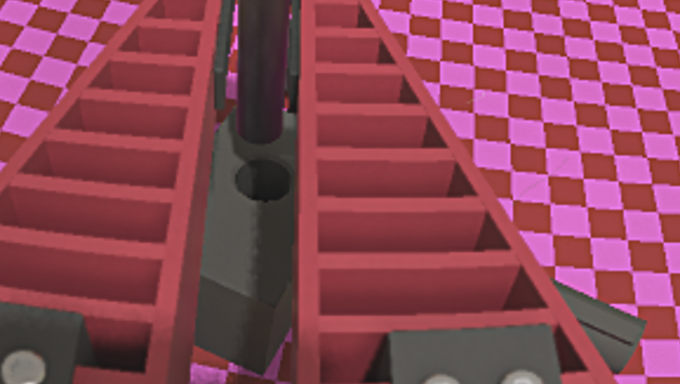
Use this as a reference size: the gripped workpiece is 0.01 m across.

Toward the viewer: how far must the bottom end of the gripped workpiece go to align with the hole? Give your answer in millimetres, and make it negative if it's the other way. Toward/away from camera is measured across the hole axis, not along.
+2

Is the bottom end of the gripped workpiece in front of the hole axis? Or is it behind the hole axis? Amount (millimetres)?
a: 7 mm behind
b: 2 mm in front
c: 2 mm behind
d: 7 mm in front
c

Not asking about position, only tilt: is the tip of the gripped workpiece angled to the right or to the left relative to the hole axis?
right

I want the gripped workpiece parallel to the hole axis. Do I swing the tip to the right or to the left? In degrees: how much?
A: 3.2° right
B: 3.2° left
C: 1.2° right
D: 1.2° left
B
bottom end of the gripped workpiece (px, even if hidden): (259, 130)
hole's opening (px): (264, 177)
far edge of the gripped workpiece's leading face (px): (261, 117)
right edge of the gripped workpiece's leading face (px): (278, 132)
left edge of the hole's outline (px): (235, 174)
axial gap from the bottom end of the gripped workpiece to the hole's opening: 13 mm
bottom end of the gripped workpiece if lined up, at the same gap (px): (268, 139)
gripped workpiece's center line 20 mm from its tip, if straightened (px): (267, 64)
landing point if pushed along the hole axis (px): (255, 169)
